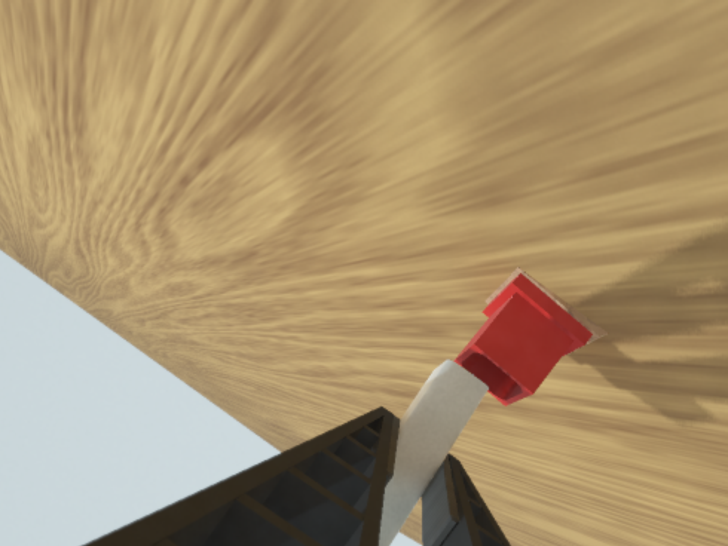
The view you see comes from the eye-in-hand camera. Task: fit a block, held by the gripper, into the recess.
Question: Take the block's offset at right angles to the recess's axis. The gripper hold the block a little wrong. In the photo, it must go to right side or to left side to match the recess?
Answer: Right side
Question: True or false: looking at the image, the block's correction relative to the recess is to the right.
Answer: True
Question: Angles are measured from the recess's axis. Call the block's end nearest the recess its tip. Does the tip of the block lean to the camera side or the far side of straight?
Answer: It leans to the far side, by 3°.
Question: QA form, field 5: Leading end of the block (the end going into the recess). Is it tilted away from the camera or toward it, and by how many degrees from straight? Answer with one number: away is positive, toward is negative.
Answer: 3°
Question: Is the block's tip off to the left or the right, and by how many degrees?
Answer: The left, 6°
